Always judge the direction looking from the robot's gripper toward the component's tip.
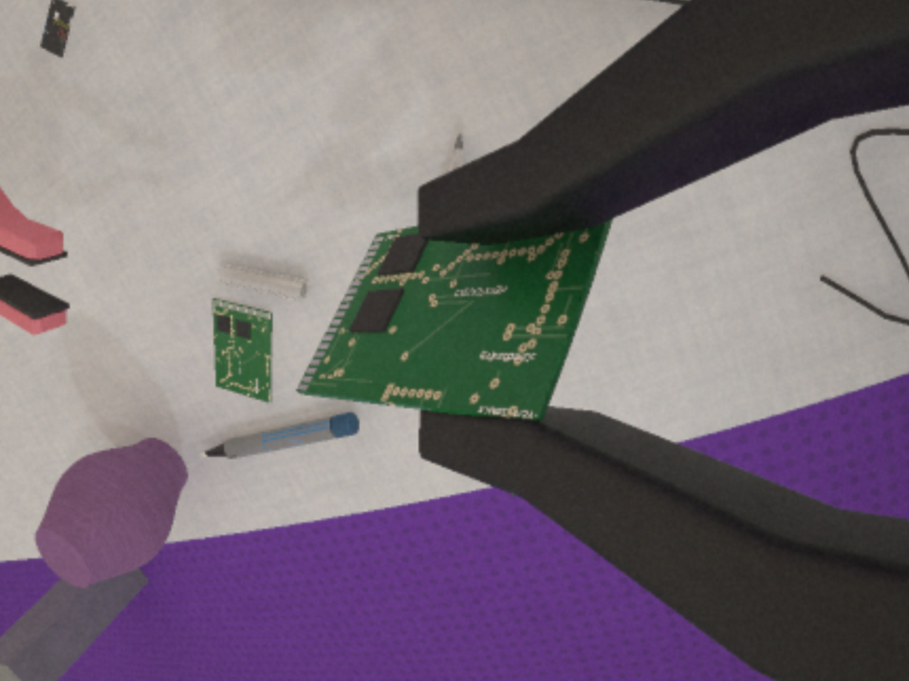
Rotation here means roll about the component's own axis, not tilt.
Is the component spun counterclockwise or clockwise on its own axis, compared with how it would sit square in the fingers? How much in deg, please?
clockwise, 32°
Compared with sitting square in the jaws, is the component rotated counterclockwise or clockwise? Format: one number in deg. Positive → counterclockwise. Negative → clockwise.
-32
